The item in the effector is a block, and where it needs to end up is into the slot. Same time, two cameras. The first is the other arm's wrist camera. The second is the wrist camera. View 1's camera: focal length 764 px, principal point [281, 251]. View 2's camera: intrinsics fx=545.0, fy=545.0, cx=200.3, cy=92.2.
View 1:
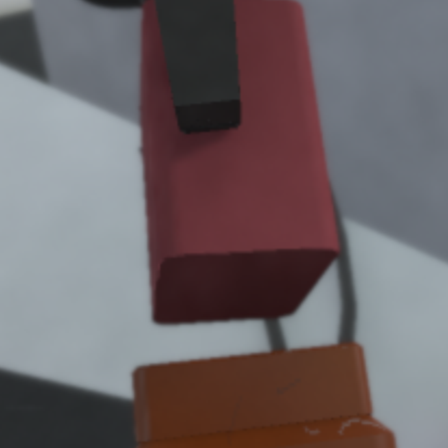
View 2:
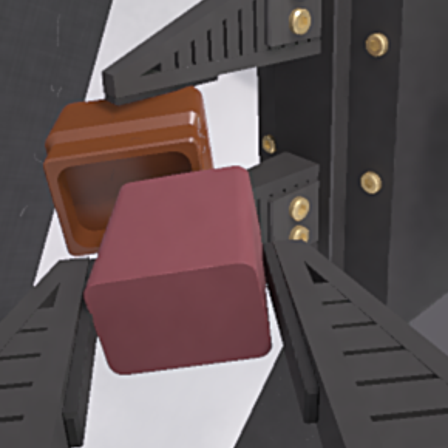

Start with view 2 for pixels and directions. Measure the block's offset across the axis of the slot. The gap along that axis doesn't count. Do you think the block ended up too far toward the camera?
Yes
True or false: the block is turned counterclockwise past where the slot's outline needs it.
True
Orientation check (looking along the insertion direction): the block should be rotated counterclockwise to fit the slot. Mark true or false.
False
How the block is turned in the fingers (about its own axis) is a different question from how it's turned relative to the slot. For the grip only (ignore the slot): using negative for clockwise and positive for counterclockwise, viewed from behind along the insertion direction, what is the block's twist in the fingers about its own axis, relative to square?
9°
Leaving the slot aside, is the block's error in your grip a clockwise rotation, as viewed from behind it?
No
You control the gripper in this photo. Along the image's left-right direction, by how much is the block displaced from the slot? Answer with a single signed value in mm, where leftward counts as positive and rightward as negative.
-10 mm
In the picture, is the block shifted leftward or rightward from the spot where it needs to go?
It's shifted rightward.
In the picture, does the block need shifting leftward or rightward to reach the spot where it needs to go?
It needs shifting leftward.
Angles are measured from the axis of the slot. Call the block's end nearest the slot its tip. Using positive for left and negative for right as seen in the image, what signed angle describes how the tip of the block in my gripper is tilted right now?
-4°
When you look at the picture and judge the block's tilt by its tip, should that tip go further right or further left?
The tip should go further left.
